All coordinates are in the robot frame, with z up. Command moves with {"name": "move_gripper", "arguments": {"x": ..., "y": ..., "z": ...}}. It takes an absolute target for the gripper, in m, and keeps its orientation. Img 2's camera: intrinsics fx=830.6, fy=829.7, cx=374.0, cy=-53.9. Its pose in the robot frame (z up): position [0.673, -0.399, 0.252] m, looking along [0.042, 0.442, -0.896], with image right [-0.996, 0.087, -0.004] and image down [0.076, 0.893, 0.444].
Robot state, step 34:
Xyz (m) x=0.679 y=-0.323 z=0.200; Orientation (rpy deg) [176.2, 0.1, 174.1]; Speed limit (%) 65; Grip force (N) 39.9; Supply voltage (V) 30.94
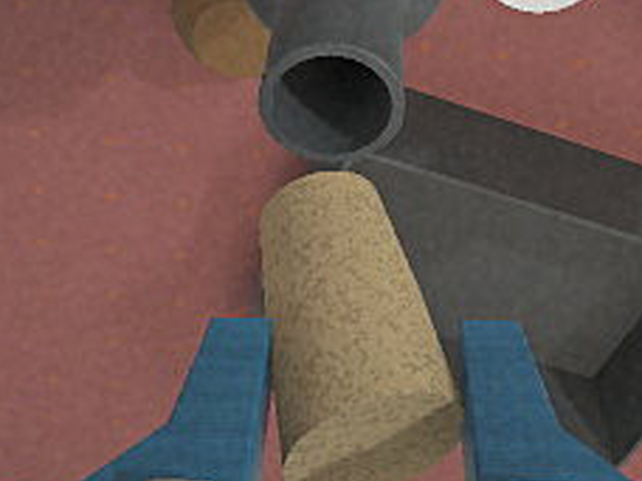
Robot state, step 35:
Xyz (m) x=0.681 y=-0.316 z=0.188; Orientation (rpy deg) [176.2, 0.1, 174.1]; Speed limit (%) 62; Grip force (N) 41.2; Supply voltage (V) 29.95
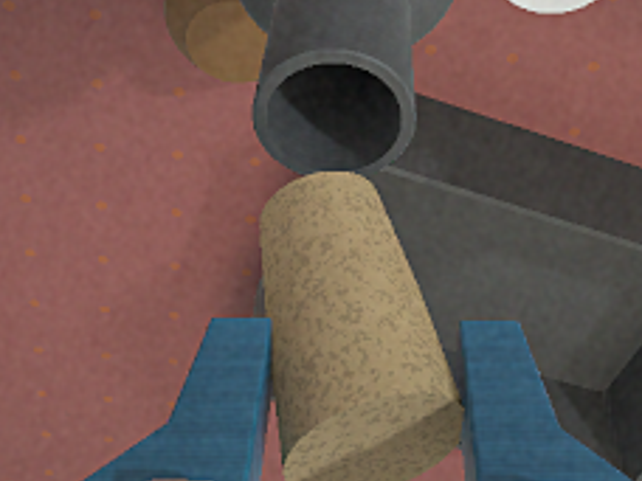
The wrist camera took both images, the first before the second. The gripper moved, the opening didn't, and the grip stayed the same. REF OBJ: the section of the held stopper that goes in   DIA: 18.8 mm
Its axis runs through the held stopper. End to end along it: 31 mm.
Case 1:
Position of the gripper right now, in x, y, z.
x=0.681 y=-0.316 z=0.188
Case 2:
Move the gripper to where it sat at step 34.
{"name": "move_gripper", "arguments": {"x": 0.679, "y": -0.323, "z": 0.200}}
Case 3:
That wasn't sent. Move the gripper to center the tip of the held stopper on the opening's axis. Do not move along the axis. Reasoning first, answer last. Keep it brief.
Now at x=0.681 y=-0.316 z=0.188
Move by x=-0.002 y=-0.006 z=0.000
x: 0.681 - 0.002 = 0.679
y: -0.316 - 0.006 = -0.322
z: 0.188 + 0.000 = 0.188
Answer: {"name": "move_gripper", "arguments": {"x": 0.679, "y": -0.322, "z": 0.188}}
